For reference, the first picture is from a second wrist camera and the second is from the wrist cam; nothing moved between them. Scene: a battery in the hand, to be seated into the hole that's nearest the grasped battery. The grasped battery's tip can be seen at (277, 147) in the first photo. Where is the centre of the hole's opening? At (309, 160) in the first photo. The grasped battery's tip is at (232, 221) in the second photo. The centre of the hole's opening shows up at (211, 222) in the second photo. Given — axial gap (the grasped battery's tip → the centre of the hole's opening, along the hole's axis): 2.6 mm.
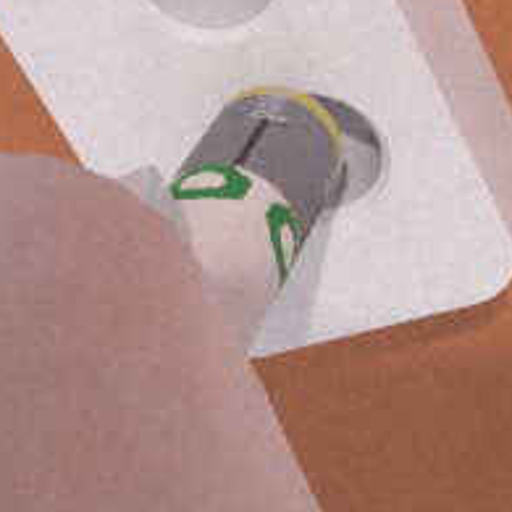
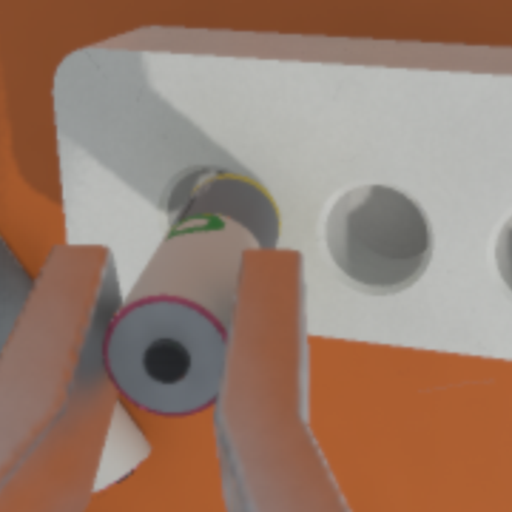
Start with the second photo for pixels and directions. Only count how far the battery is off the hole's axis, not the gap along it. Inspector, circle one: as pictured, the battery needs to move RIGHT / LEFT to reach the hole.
Left
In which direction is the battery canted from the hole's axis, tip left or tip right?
Left
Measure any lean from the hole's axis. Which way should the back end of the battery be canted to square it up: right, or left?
It should be canted left.
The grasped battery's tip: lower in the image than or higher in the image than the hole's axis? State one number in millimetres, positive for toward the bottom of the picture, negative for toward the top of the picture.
-1.3
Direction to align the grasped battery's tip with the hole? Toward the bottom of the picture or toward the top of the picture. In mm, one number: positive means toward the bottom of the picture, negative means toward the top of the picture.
1.3
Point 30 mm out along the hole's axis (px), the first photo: (268, 347)
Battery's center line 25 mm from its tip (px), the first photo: (211, 254)
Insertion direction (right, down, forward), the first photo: [0.21, -0.62, 0.75]
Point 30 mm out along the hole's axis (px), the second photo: (124, 291)
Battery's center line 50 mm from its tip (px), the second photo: (167, 358)
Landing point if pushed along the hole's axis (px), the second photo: (238, 216)
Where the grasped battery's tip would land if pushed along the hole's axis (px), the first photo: (281, 132)
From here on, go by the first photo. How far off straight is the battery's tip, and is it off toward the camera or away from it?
9.9°, away from the camera
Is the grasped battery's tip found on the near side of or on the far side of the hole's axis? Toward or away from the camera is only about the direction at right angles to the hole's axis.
Near side
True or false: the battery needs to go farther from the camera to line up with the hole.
True
